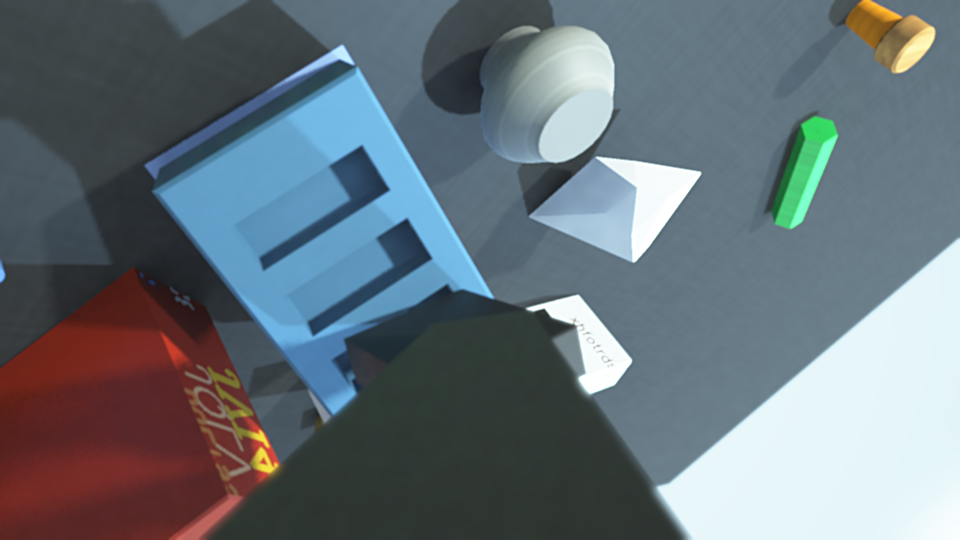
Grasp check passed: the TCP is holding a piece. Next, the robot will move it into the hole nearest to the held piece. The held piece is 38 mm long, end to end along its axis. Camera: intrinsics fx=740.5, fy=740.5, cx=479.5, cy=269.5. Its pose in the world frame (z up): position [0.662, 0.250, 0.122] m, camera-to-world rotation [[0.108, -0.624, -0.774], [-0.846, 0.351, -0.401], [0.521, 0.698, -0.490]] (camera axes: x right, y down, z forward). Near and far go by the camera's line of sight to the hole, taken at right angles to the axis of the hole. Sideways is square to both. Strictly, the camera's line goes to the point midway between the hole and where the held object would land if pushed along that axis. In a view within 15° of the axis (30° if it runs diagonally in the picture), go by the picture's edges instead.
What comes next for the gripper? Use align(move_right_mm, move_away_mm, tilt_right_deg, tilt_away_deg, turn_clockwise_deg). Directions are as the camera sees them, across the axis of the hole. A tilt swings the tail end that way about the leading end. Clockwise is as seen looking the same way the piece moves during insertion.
align(-2.1, 2.6, -16, 2, -18)
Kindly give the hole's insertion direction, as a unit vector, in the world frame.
[-0.52, -0.20, -0.83]
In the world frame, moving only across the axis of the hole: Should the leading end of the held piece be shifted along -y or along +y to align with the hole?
+y
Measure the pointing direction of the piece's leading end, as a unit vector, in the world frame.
[-0.61, 0.07, -0.79]
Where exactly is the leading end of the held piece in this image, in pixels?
(410,333)
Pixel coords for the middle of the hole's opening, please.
(402,339)
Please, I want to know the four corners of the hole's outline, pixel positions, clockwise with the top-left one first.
(330,360), (448,283), (471,320), (357,396)
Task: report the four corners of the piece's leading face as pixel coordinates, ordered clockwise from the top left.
(342,338), (461,288), (471,328), (355,381)
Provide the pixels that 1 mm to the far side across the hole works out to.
4.2
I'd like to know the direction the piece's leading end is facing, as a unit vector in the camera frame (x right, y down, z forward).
[-0.54, -0.14, 0.83]
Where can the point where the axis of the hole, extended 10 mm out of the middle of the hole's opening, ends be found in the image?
(414,360)
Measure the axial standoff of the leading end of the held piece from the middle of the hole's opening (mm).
4.2 mm
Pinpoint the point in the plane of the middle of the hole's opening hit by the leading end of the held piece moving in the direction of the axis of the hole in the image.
(405,325)
